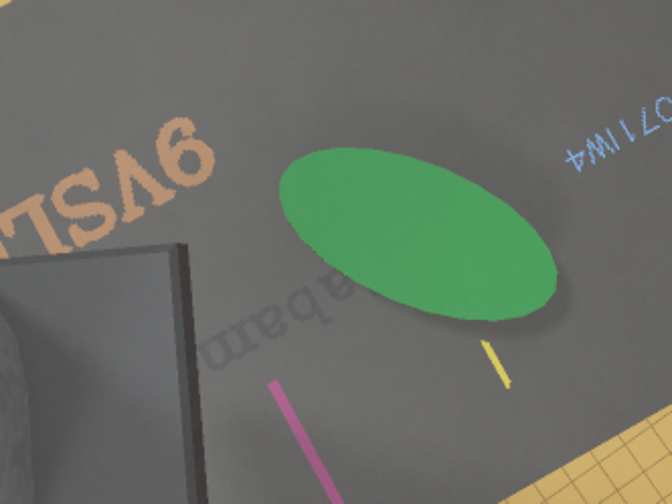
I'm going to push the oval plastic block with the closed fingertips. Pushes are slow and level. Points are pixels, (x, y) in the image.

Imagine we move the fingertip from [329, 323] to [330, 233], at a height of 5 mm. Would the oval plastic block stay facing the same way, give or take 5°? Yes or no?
No
